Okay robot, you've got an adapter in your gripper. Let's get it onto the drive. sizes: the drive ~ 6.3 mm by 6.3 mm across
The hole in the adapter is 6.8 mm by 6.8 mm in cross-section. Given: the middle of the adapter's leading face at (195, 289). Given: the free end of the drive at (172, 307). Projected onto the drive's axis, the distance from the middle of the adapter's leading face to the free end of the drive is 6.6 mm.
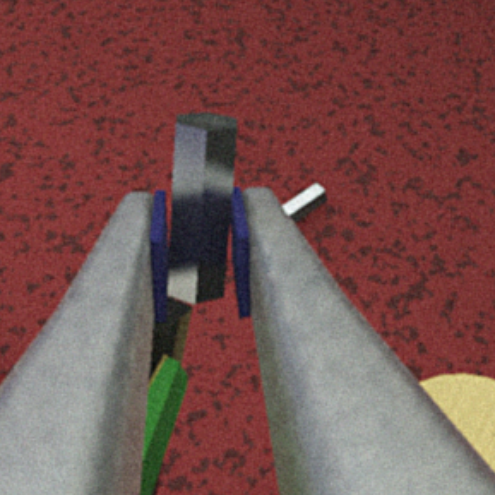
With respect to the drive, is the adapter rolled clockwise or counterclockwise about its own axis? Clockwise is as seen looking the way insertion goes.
Clockwise

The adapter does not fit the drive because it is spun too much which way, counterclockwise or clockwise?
clockwise

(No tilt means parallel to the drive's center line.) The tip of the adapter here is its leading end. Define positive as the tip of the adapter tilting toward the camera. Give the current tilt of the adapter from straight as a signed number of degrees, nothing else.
4

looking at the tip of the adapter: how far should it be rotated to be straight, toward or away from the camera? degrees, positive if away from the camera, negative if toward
+4°

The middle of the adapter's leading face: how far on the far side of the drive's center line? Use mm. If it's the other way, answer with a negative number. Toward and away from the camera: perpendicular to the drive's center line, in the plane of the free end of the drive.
-2

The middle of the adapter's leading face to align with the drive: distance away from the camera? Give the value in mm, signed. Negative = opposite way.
2

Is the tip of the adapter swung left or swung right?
It's swung right.

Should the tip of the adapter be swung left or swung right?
It should be swung left.
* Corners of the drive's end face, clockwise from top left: (152, 308), (167, 295), (193, 307), (178, 320)
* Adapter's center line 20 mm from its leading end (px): (201, 198)
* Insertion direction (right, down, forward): [-0.19, 0.92, 0.35]
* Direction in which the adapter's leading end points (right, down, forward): [-0.08, 0.95, 0.29]
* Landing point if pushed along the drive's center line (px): (190, 316)
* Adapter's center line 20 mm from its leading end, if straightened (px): (212, 202)
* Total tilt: 7°
